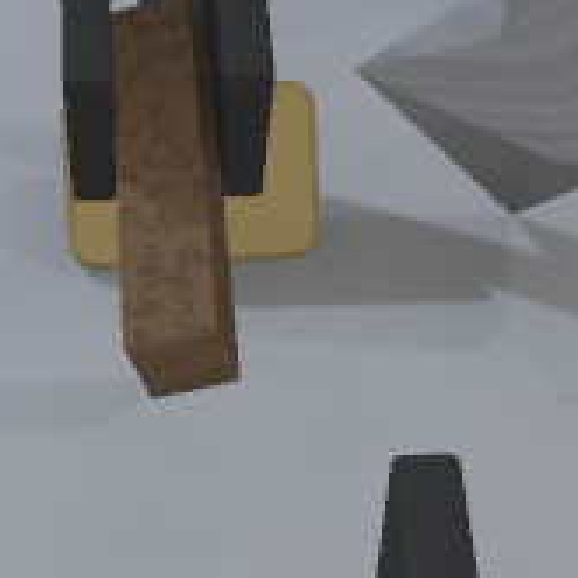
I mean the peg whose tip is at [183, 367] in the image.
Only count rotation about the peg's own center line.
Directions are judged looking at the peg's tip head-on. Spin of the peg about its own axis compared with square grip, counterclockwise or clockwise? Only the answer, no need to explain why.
counterclockwise
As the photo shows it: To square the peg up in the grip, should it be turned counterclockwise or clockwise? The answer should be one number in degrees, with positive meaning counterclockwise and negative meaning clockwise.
-17
